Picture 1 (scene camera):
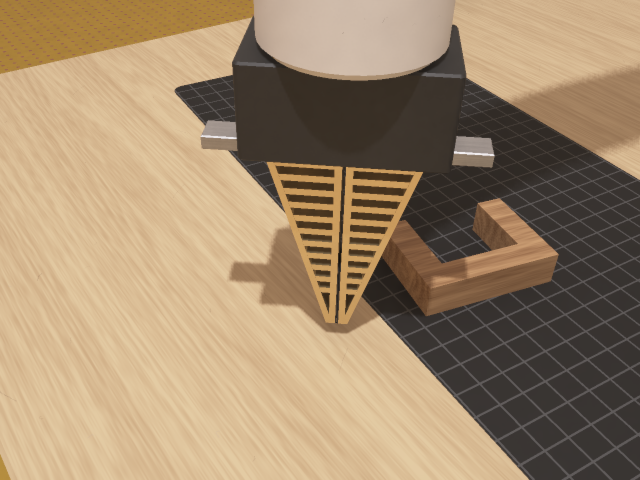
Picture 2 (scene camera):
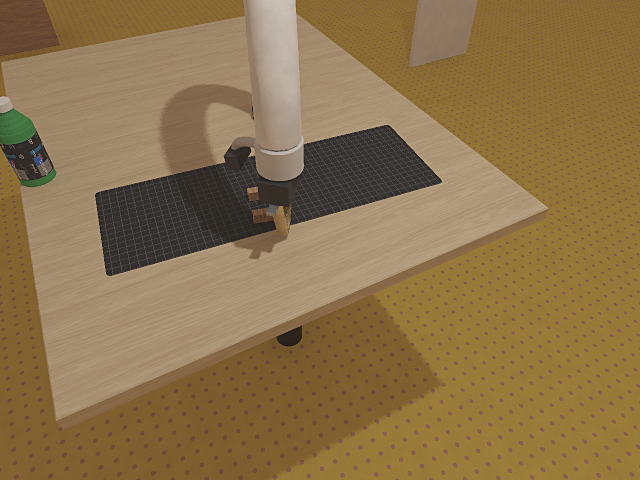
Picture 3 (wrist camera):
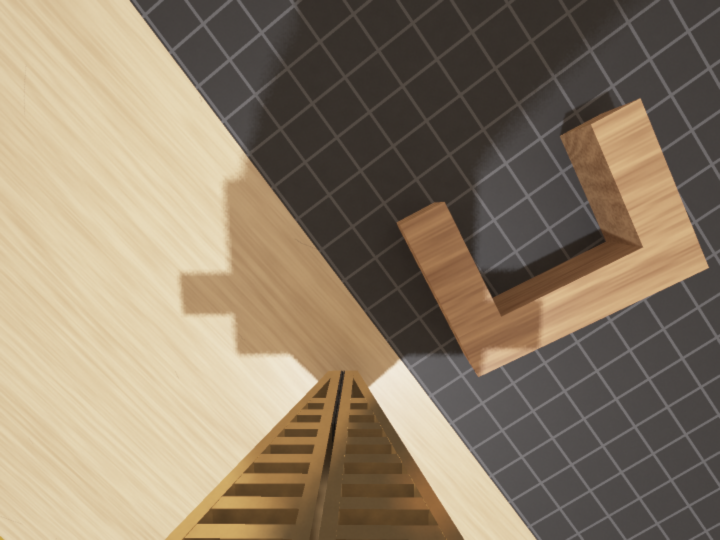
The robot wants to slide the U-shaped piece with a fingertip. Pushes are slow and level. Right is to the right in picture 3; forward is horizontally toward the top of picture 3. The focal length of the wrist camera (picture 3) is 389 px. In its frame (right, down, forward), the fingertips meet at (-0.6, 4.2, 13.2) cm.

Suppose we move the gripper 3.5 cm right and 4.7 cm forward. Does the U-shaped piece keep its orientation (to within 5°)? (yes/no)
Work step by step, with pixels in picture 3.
The push goes from (343, 393) to (452, 256).
In picture 3, it goes mostly up.
The center of mass is at (548, 259).
The push's line passes left of the center of mass.
Pushing up, left of the center of mass, turns it clockwise.
Answer: no

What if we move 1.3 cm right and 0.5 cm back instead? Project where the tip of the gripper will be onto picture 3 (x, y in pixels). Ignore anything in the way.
(380, 408)

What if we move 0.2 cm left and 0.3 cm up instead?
(338, 397)

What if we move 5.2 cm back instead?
(343, 527)

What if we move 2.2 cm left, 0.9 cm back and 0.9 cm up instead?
(274, 432)
